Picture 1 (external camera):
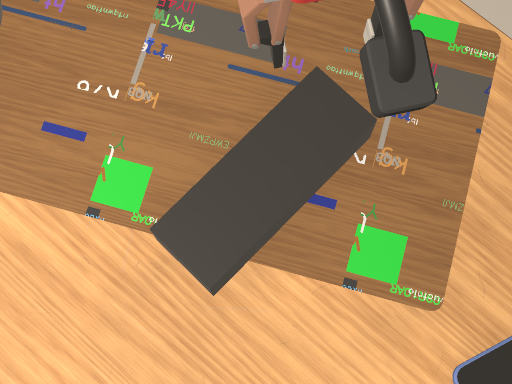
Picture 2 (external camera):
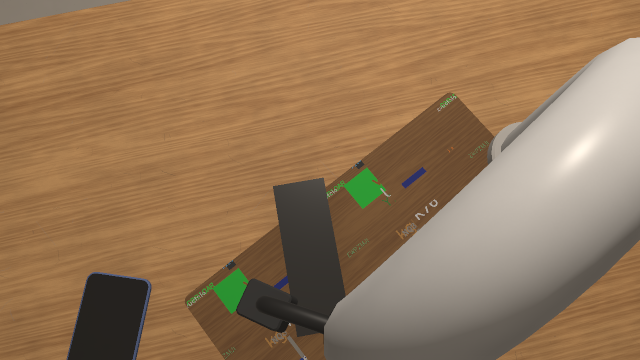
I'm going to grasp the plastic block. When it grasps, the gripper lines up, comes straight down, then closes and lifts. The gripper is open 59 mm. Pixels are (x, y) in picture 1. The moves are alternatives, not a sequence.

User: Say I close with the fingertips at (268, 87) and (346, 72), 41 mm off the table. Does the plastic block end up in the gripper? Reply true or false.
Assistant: false

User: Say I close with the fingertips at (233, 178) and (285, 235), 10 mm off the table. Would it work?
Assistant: No
